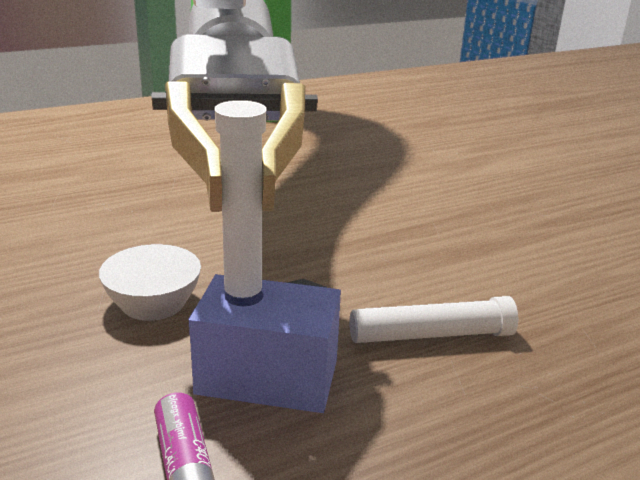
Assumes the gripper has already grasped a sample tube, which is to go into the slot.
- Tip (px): [243, 288]
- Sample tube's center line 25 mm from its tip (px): [242, 249]
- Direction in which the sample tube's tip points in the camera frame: [-0.04, 0.88, 0.48]
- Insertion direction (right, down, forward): [-0.04, 0.88, 0.48]
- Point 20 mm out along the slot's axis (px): [243, 264]
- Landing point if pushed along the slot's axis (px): [243, 295]
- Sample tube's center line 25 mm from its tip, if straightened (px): [242, 249]
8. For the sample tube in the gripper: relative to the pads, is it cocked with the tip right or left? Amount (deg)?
Right, 1 degree
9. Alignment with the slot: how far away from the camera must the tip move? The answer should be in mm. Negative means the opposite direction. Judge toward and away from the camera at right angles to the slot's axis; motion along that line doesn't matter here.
-0.3
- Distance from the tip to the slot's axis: 0.5 mm
